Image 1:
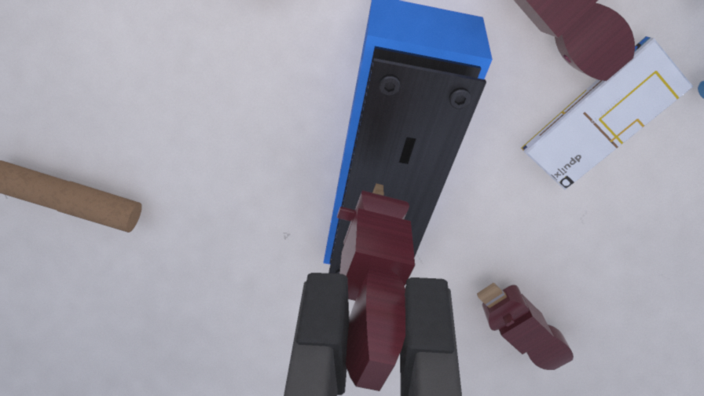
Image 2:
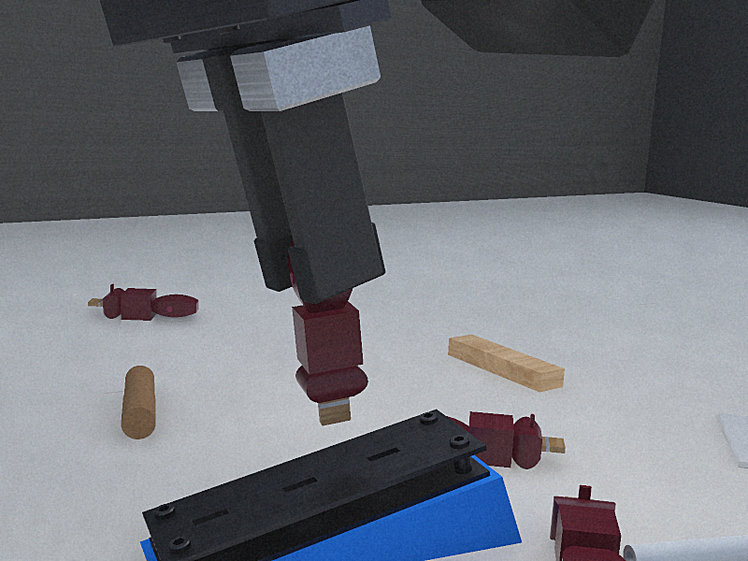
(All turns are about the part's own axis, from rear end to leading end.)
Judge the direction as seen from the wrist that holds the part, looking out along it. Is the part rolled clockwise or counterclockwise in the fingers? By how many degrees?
Clockwise, 16.0°
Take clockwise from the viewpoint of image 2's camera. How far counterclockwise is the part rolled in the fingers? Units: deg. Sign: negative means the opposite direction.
-16.0
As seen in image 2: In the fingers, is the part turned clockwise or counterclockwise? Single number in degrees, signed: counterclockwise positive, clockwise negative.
-16.0
